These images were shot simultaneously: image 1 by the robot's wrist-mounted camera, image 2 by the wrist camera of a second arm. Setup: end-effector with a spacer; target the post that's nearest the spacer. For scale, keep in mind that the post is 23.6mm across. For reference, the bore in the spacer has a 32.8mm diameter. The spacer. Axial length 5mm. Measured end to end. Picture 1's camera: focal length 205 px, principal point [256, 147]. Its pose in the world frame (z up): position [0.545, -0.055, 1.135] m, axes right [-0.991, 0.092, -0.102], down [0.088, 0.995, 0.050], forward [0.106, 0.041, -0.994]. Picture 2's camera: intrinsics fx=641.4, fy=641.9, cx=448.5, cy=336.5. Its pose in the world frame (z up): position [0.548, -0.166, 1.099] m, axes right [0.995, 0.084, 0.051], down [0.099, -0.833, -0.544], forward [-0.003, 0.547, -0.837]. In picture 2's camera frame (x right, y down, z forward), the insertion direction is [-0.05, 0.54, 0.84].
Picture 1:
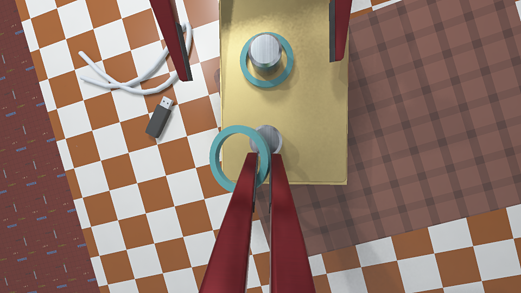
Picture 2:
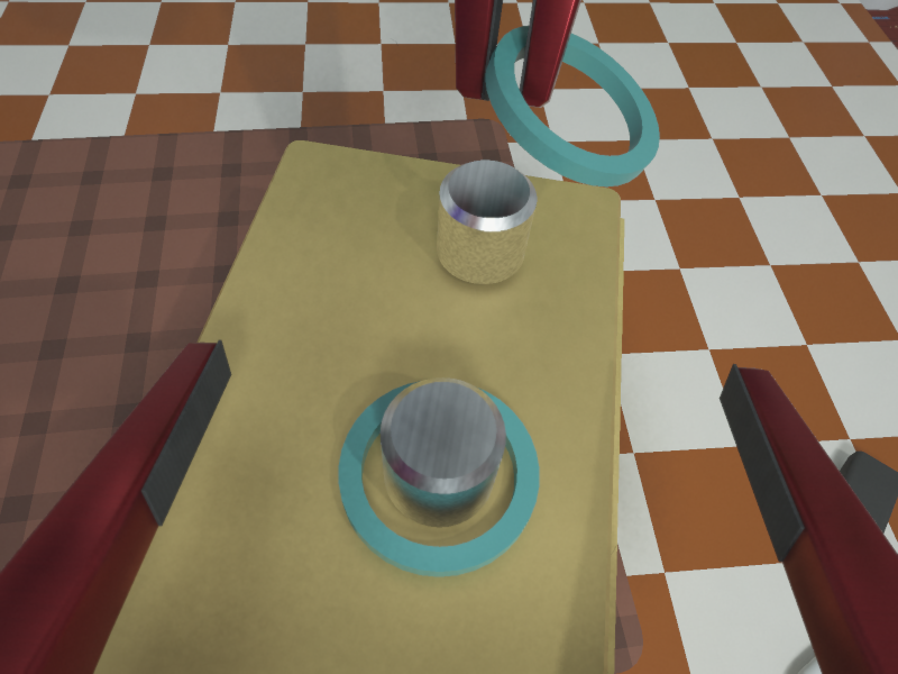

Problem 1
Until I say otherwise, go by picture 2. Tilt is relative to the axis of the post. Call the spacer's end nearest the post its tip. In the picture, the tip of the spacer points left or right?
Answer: left
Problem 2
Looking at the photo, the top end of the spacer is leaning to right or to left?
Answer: right
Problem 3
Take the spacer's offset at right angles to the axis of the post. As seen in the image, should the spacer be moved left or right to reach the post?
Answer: Left
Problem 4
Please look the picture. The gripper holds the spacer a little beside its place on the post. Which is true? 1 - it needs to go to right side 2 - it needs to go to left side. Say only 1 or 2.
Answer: 2
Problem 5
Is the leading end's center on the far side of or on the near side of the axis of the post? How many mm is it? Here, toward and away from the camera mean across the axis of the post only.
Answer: 11.0 mm to the far side
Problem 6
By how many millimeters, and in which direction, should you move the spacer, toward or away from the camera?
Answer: 11.0 mm toward the camera
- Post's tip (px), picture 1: [265, 141]
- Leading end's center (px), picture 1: [240, 158]
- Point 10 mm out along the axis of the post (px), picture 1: [264, 141]
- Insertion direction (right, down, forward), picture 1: [0.10, -0.05, 0.99]
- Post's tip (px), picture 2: [489, 188]
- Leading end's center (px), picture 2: [569, 111]
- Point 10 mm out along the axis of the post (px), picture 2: [493, 155]
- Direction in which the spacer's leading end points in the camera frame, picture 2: [-0.39, 0.44, 0.81]
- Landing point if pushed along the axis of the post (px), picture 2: [555, 168]
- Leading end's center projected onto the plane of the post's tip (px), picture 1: [244, 156]
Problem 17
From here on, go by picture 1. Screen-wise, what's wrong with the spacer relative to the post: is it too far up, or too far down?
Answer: It's too far down on the screen.
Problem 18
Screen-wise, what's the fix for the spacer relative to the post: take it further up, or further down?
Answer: Take it further up on the screen.
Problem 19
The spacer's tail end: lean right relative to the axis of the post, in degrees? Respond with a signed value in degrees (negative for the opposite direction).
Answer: -21
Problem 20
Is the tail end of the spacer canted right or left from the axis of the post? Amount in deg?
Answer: 21° left
